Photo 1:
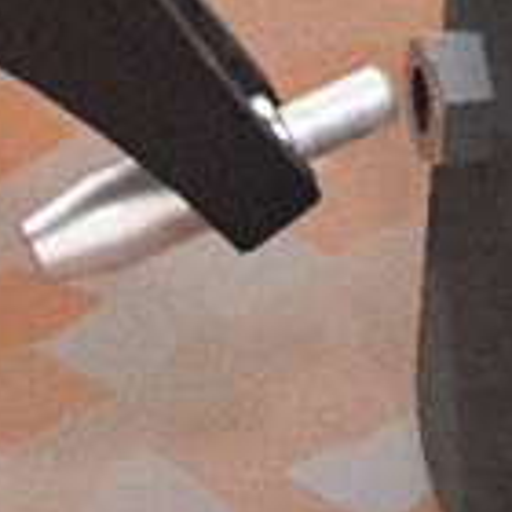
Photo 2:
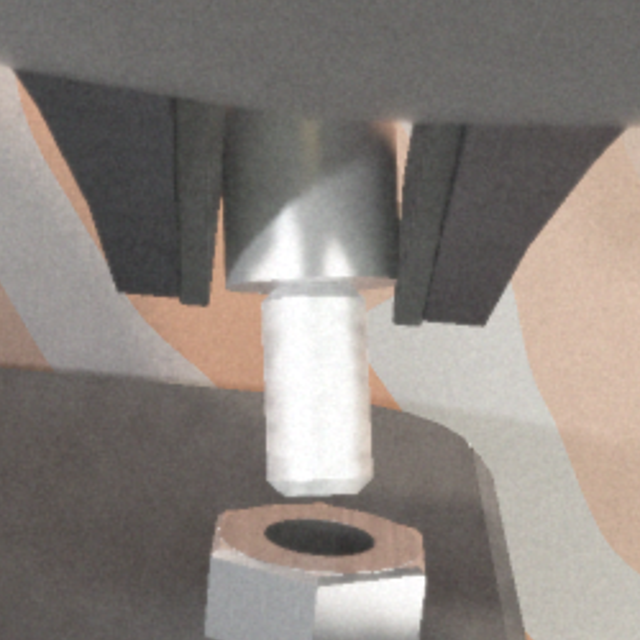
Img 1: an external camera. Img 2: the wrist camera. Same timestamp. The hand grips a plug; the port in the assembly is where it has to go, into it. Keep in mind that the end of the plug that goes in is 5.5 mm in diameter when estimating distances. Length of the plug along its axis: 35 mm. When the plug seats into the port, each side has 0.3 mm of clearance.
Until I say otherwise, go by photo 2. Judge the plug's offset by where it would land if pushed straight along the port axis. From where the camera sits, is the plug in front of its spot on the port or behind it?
in front
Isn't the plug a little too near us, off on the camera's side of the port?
Yes
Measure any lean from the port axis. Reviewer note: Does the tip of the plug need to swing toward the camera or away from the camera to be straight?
The tip needs to swing 18° away from the camera.
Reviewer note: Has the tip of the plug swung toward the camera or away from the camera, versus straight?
The tip has swung 18° toward the camera.
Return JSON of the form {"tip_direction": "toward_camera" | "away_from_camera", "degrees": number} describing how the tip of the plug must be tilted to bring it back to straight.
{"tip_direction": "away_from_camera", "degrees": 18}
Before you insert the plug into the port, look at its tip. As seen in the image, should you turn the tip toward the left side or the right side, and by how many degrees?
The left side, 8 degrees
